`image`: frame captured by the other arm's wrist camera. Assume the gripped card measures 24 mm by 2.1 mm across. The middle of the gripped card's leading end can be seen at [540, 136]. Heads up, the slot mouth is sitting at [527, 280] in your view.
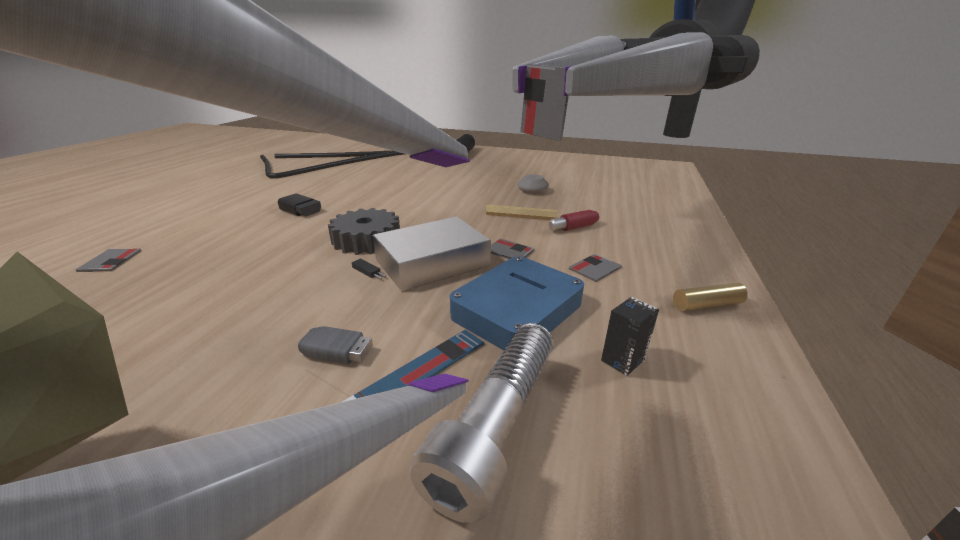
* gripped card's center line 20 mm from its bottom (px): [545, 93]
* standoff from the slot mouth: 88.1 mm
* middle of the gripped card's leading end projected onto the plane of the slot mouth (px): [528, 284]
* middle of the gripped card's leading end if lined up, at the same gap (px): [538, 134]

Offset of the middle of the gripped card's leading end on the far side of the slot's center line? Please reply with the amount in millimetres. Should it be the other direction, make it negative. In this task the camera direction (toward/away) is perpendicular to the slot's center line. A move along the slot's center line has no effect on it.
-4.1

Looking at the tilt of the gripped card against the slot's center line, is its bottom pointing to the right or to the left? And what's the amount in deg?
3 degrees left

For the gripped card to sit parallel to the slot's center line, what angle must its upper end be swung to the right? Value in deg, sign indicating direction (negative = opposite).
-3

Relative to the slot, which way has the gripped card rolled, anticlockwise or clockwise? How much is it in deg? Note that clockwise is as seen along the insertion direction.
0 degrees
